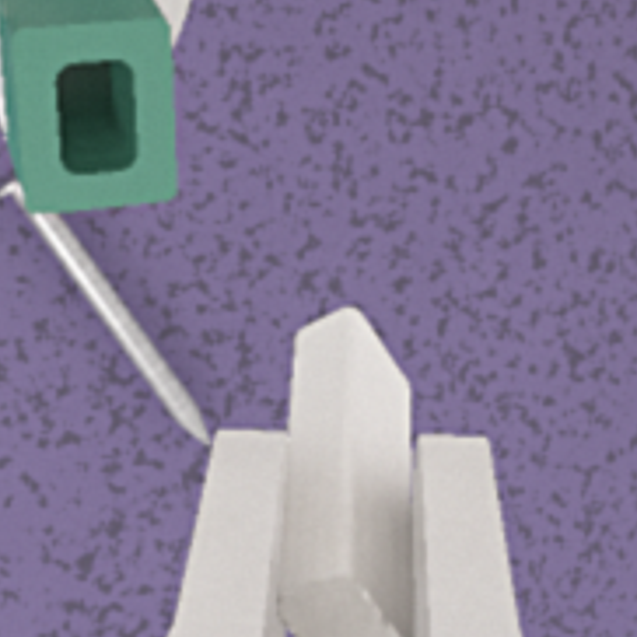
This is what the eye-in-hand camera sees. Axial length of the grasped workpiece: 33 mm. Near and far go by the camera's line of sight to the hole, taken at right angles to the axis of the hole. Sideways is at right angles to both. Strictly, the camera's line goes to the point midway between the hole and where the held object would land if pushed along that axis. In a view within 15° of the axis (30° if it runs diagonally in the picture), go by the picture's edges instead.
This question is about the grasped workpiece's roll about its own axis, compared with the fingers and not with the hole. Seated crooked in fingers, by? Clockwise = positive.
-32°
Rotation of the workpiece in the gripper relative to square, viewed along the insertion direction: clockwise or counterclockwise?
Counterclockwise
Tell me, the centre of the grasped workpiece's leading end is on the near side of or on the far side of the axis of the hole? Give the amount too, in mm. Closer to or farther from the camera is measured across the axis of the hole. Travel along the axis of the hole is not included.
Far side, 16.3 mm
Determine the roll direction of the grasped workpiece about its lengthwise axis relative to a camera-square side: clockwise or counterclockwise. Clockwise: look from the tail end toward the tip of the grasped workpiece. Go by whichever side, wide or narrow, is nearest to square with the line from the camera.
Counterclockwise
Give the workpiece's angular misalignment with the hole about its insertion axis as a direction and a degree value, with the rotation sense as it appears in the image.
anticlockwise 32 deg
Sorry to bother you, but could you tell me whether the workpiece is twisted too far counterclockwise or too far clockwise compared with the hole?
Counterclockwise
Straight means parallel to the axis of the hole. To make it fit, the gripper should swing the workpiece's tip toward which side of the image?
Left
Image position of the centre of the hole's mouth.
(97, 118)
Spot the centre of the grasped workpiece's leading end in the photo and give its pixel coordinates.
(353, 362)
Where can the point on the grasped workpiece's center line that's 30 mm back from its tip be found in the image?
(346, 609)
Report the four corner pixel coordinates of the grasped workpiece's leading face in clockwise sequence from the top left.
(291, 333), (353, 302), (413, 390), (352, 420)
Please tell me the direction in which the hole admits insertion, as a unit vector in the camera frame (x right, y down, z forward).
[-0.29, -0.45, 0.84]
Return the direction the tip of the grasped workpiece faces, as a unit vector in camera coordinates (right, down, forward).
[0.01, -0.48, 0.88]
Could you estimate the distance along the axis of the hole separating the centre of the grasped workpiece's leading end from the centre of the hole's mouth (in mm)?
29.8 mm
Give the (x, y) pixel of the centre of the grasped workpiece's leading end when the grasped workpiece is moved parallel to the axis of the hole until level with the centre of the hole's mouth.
(263, 209)
